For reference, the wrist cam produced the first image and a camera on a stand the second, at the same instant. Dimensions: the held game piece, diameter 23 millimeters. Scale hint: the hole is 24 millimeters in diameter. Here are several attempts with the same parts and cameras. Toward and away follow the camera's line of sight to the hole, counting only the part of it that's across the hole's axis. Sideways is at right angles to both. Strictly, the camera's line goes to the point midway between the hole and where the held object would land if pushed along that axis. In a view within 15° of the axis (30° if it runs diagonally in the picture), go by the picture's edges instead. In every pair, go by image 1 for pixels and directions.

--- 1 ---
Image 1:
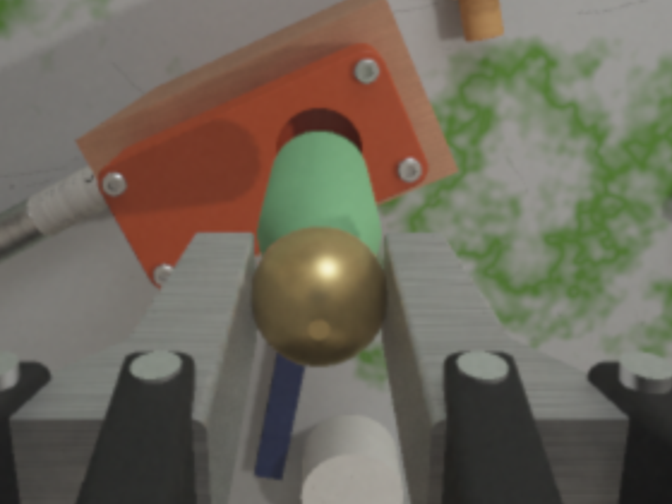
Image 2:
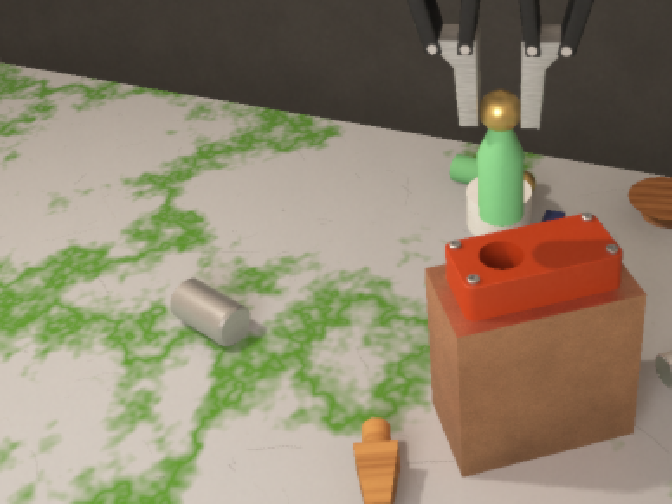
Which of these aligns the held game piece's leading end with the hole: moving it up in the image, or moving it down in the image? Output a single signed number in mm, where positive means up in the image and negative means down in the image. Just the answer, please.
0.0
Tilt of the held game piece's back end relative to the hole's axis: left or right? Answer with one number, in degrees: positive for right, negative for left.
0

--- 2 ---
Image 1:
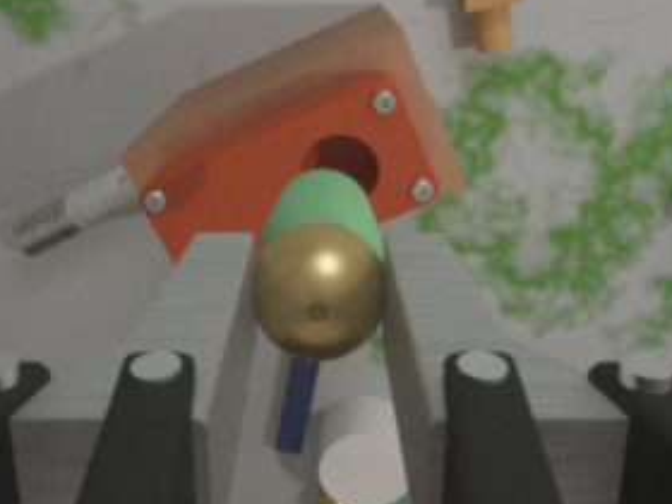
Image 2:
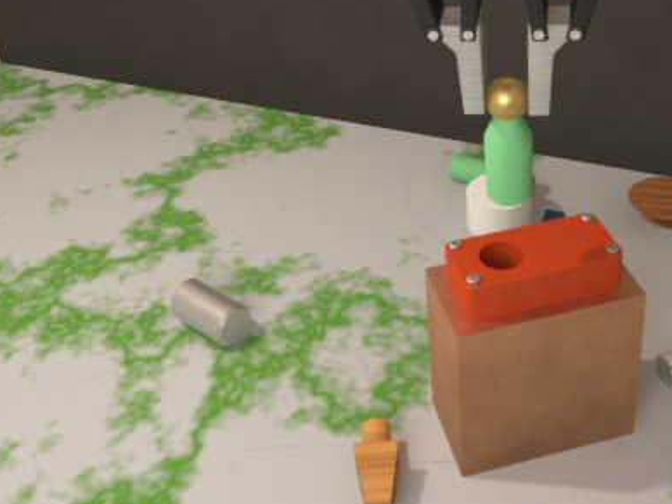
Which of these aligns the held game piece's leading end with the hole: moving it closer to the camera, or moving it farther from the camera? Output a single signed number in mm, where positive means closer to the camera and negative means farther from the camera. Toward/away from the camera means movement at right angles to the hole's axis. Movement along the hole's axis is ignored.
-3.7
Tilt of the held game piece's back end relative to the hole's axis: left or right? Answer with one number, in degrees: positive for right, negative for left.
0

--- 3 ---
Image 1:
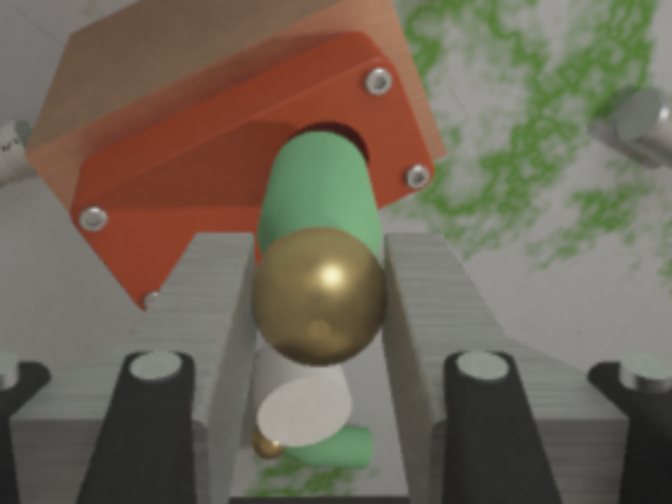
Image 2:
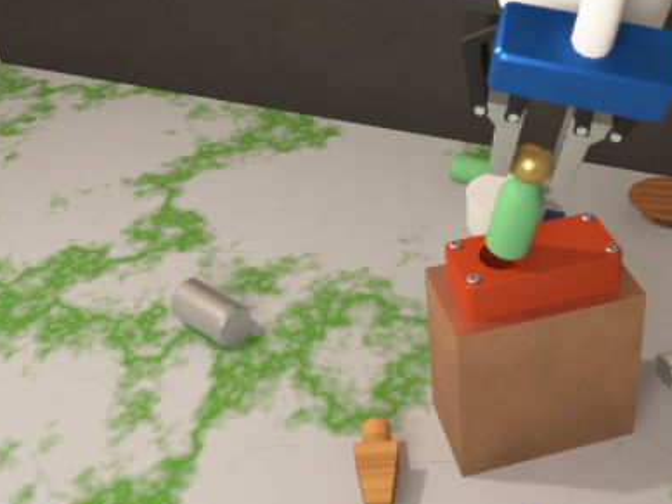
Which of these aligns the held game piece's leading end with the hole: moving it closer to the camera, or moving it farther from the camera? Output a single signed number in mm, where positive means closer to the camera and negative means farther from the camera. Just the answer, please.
-3.0
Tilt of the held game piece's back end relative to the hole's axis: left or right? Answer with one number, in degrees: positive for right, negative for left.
-6

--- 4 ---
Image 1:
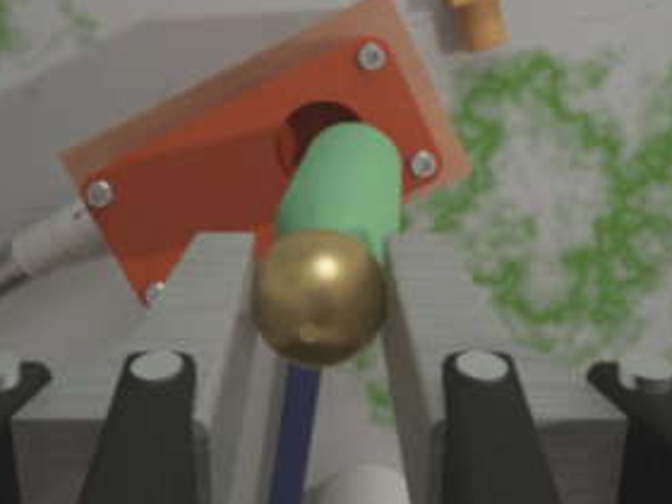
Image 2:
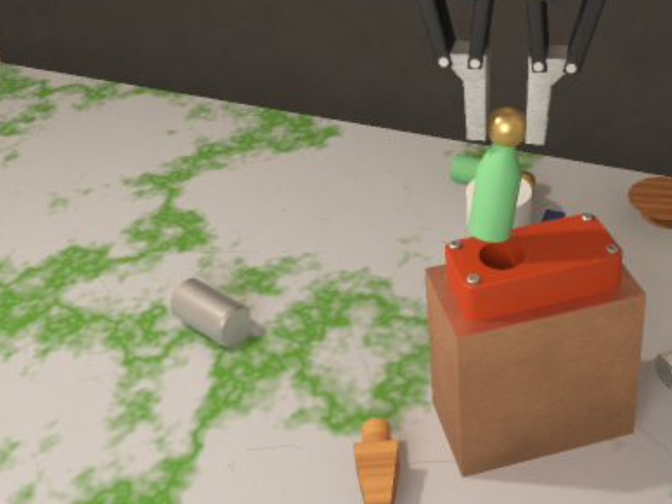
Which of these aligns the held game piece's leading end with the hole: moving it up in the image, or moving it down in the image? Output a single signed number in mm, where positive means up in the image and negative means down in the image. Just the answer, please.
+3.4
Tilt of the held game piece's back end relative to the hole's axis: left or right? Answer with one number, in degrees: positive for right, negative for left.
-8
